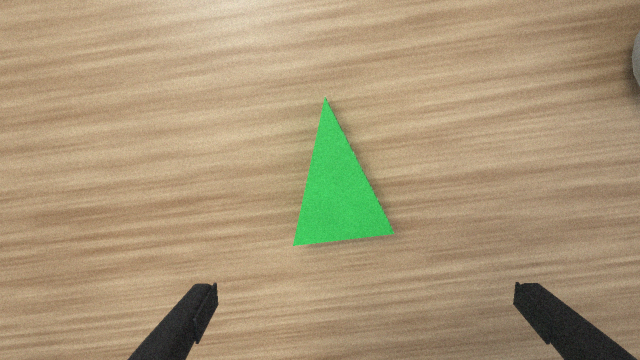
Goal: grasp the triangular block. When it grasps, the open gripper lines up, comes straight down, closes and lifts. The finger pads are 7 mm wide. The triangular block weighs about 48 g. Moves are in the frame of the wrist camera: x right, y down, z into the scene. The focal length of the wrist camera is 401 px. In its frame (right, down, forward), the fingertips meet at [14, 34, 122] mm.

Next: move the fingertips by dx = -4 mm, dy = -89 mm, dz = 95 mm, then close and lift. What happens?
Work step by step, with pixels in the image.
Open fingertips: [254, 80] and [420, 78]
Their height above the table: 8 mm
Way in: clear.
Between the pads: nothing. They close 5 mm to the side of it.
Answer: The fingers miss it, and close on air.

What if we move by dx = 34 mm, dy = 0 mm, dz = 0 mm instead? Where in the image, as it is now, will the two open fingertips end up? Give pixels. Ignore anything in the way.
[329, 293] and [627, 292]

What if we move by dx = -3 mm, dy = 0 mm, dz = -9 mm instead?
[199, 302] and [520, 301]

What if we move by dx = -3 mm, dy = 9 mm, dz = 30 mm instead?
[230, 294] and [467, 293]

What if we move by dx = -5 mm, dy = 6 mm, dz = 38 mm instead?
[228, 281] and [454, 281]

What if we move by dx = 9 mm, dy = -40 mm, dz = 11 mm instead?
[254, 164] and [526, 162]

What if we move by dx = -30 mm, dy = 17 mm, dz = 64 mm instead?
[188, 291] and [381, 291]

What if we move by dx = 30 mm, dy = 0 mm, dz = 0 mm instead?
[314, 293] and [612, 292]
